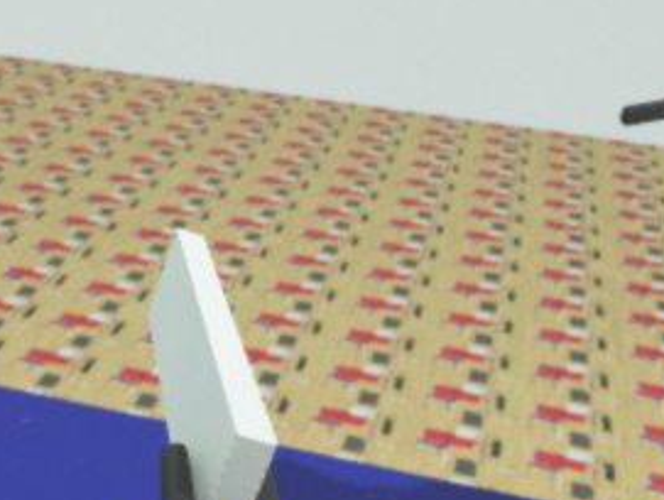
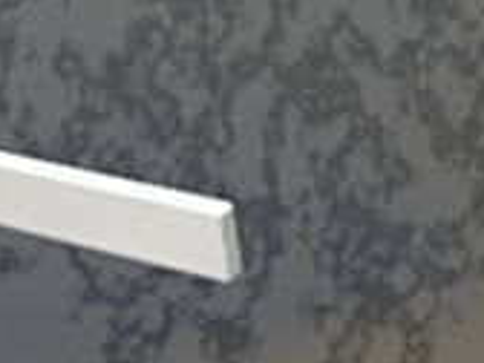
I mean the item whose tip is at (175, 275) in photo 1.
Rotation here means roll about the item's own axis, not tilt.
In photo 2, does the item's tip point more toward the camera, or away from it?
toward
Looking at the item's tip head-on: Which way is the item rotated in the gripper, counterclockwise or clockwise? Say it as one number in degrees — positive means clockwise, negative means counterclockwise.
-15
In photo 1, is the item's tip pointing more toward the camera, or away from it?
away
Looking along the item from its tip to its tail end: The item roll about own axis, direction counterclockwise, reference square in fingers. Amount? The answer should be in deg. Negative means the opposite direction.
15
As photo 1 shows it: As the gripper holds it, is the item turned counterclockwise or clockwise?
clockwise
